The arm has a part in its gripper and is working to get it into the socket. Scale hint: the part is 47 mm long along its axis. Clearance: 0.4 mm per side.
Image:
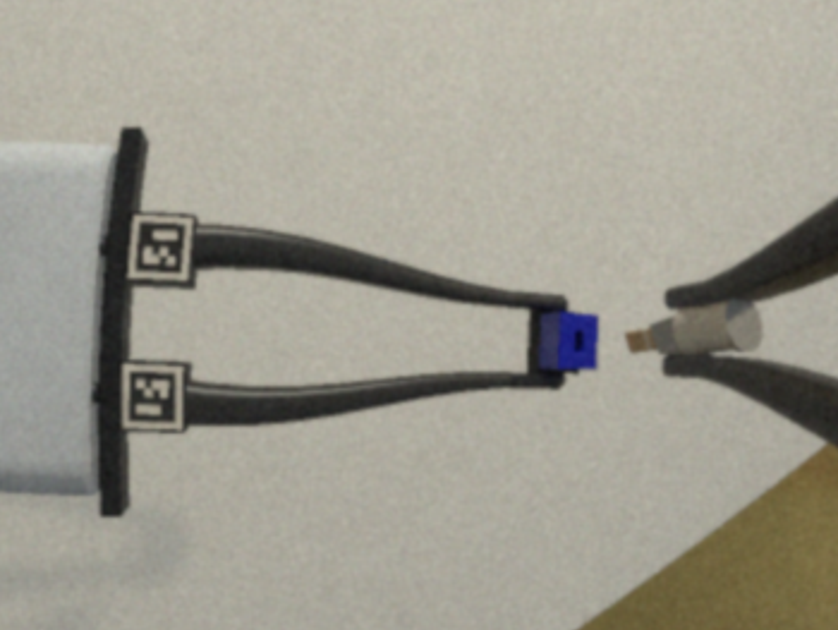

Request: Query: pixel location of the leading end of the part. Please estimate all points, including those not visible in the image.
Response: (629, 342)
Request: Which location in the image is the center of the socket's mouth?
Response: (579, 341)
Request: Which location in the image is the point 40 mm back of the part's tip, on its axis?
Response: (722, 327)
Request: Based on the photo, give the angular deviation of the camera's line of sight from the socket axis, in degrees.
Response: 21°
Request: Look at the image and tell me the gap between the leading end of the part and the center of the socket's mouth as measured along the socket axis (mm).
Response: 26.8 mm
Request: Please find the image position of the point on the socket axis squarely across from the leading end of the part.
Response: (621, 339)
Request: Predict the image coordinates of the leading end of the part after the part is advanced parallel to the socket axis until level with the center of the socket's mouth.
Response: (586, 344)
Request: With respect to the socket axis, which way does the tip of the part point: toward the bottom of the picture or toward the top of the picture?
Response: Down
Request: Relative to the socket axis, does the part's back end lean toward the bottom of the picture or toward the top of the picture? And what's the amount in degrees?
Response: Up, 3°
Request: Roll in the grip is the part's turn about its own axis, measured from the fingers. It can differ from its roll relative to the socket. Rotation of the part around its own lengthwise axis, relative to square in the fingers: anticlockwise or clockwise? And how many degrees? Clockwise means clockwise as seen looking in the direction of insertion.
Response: Hard to tell from this view: somewhere between 6° anticlockwise and 36° anticlockwise. A closer look or another angle would help.
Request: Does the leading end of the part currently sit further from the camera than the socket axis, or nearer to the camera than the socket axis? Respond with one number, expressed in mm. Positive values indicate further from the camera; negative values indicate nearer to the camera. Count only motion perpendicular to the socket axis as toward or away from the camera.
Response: 2.0
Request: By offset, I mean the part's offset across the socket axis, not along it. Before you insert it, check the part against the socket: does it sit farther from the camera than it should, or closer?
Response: Farther
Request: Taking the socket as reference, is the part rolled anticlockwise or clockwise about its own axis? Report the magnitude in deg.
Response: Hard to tell from this view: probably between 5° clockwise and 26° anticlockwise. I'd look again from closer, or from another side.
